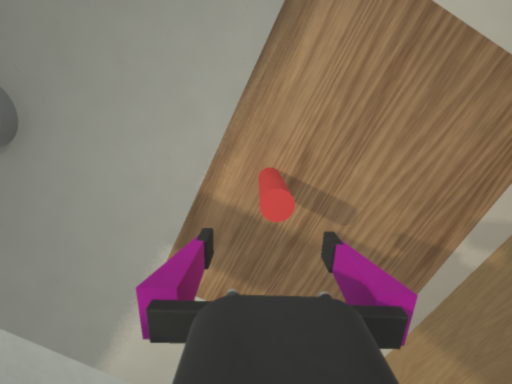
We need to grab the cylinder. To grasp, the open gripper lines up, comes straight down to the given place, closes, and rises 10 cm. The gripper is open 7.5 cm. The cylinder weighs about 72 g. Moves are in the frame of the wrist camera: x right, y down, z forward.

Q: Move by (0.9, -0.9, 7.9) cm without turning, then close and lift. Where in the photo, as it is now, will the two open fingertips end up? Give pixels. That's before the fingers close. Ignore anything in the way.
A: (236, 216) and (307, 218)

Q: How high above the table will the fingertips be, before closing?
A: 7.4 cm

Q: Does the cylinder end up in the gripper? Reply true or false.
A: false

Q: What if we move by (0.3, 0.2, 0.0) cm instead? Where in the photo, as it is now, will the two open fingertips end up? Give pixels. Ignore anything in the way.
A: (218, 244) and (327, 247)

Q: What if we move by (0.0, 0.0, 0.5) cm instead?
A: (215, 239) and (319, 242)

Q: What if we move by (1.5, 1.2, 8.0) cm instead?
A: (242, 235) and (312, 237)

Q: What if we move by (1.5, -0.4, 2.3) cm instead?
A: (237, 230) and (332, 233)

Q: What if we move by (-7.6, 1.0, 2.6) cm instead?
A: (126, 245) and (218, 248)

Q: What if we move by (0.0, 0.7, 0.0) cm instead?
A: (213, 251) and (322, 254)

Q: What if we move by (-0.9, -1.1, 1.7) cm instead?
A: (205, 222) and (303, 225)

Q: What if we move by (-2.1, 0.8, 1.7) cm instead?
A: (190, 246) and (287, 249)
